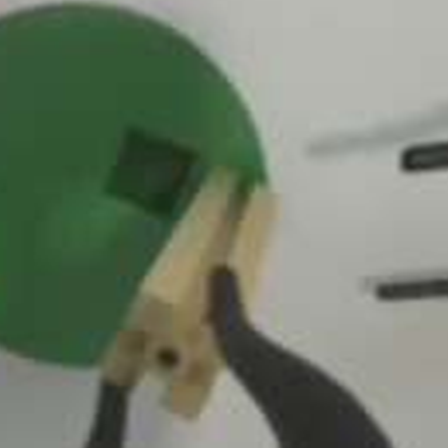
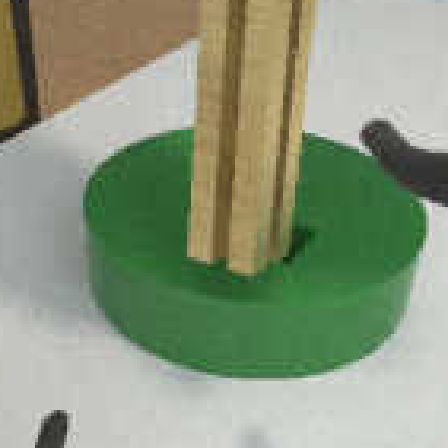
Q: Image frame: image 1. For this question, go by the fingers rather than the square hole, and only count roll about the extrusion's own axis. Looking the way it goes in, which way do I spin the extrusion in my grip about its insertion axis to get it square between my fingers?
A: Clockwise
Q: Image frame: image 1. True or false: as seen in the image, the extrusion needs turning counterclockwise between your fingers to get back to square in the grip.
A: False
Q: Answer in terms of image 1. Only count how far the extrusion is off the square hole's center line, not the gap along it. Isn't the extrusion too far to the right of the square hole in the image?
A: Yes
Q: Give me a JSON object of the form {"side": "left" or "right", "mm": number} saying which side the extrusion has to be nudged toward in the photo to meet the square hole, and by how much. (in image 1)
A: {"side": "left", "mm": 24.1}
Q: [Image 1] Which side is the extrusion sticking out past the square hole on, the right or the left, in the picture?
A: right
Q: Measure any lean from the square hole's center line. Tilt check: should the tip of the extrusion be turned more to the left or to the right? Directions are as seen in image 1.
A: left
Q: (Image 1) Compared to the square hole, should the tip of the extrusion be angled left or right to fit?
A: Left.
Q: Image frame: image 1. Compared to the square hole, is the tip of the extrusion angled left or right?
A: Right.
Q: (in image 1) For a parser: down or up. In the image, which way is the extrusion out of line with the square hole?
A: down
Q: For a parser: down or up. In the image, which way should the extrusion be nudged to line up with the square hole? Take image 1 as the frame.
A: up
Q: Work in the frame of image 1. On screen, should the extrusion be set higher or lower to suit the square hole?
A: higher
